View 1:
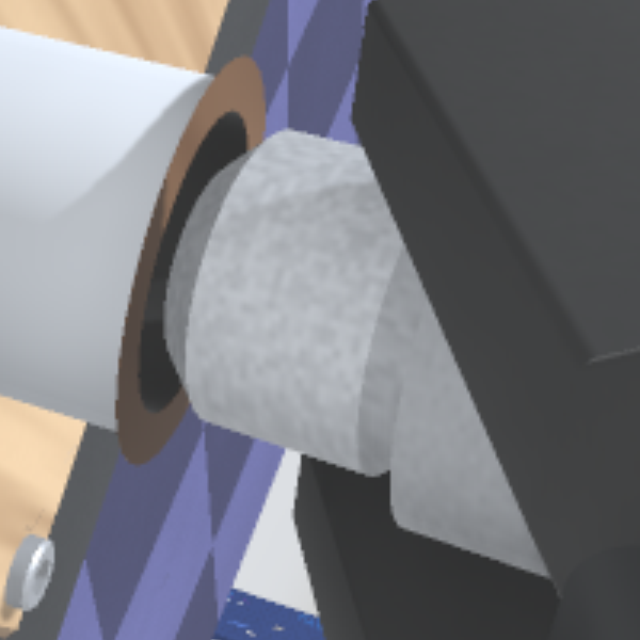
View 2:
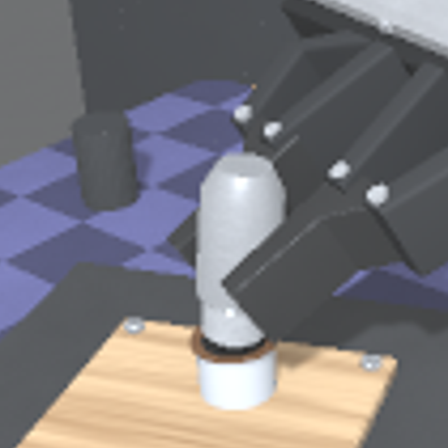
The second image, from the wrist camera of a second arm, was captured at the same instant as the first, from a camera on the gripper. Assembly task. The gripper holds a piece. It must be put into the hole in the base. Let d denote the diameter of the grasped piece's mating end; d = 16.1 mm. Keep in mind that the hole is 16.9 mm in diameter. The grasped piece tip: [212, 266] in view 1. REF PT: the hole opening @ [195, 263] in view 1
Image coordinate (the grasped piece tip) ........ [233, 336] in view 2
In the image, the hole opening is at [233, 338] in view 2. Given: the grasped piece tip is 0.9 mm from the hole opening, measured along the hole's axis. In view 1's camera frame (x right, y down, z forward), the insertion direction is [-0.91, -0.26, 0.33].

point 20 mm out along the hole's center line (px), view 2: [227, 271]
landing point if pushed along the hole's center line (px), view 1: [196, 261]
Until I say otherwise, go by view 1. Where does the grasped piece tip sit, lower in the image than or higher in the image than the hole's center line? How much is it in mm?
higher, 0.1 mm
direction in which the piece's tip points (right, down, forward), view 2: [-0.07, 0.86, 0.50]
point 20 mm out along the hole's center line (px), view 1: [571, 366]
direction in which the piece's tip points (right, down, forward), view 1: [-0.85, -0.27, 0.45]
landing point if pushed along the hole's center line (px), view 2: [233, 339]
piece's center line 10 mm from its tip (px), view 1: [389, 316]
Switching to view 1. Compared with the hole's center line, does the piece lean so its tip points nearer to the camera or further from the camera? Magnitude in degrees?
further, 8 degrees
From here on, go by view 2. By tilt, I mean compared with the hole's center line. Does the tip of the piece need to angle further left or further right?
Further right
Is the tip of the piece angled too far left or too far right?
Too far left
